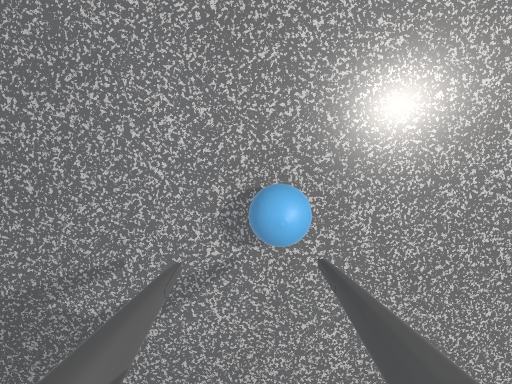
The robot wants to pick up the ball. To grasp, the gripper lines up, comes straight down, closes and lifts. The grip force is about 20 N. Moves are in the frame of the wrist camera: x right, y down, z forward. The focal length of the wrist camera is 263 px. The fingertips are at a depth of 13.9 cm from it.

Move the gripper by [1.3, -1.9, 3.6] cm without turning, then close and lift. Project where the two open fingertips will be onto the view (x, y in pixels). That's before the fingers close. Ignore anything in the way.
[217, 221] and [324, 219]

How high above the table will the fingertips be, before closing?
2.4 cm

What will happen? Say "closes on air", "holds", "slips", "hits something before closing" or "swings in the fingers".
holds

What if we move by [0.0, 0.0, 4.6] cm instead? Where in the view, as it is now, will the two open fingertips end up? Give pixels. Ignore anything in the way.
[200, 248] and [302, 245]

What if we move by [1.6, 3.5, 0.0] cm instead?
[213, 333] and [348, 328]

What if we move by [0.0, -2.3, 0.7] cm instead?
[185, 220] and [314, 217]

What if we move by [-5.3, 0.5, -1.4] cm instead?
[61, 286] and [215, 281]
